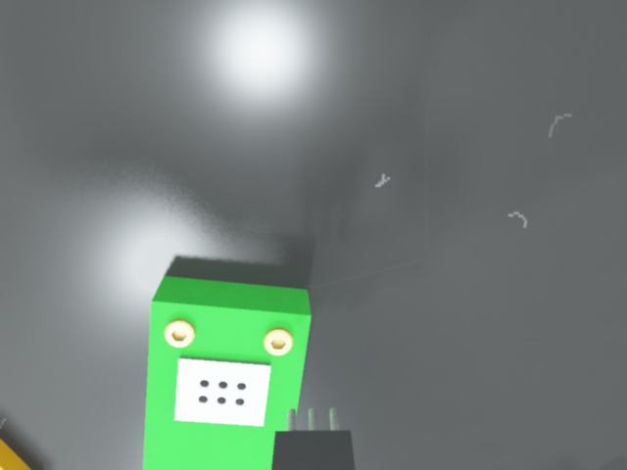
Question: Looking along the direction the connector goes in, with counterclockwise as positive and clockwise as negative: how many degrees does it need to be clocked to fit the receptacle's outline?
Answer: -8°

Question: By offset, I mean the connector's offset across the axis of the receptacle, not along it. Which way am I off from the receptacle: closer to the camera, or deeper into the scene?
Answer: Closer to the camera.

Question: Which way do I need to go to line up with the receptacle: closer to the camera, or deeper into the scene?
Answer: Deeper into the scene.

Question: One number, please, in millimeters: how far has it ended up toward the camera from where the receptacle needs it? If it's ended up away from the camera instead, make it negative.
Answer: +3.3 mm

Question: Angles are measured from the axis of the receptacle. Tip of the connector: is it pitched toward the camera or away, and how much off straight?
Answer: Away, 3°

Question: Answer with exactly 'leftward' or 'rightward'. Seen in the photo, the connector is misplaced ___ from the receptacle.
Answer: rightward

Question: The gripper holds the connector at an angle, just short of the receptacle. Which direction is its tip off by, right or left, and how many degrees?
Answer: Right, 4 degrees

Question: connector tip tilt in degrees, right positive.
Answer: 4
